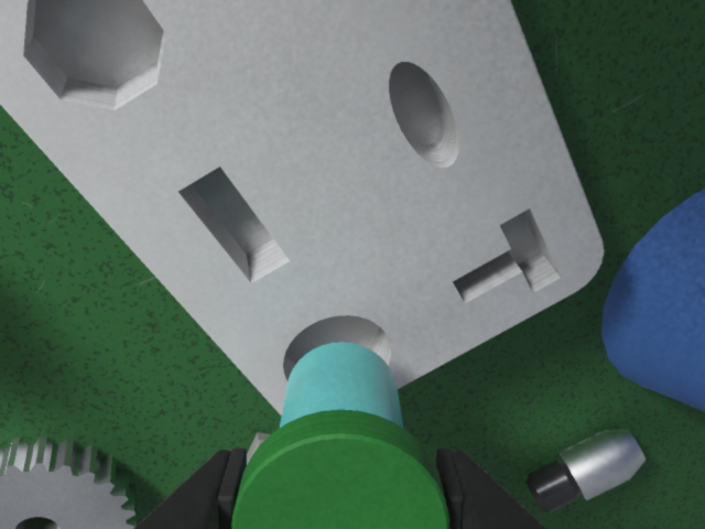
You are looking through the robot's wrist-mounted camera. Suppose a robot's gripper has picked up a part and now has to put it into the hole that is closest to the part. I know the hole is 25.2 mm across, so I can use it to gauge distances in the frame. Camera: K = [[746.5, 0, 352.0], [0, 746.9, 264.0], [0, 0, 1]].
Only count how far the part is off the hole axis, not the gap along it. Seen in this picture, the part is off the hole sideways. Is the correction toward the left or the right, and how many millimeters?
Toward the right, 1.3 mm
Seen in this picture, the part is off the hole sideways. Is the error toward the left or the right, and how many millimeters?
Toward the left, 1.3 mm
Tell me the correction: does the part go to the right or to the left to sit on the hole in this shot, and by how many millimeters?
To the right, 1.3 millimeters
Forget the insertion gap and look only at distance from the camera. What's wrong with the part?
Too close to the camera.
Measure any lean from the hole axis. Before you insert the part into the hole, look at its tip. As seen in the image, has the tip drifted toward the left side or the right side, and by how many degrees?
The right side, 7 degrees
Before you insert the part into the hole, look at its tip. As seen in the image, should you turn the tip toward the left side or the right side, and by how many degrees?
The left side, 7 degrees
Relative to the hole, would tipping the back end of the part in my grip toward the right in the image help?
Yes
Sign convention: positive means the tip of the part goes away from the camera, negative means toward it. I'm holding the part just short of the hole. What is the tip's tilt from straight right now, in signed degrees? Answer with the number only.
21
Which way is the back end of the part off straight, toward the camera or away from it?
Toward the camera, by 21°.
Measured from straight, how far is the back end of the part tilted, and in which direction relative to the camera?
21°, toward the camera
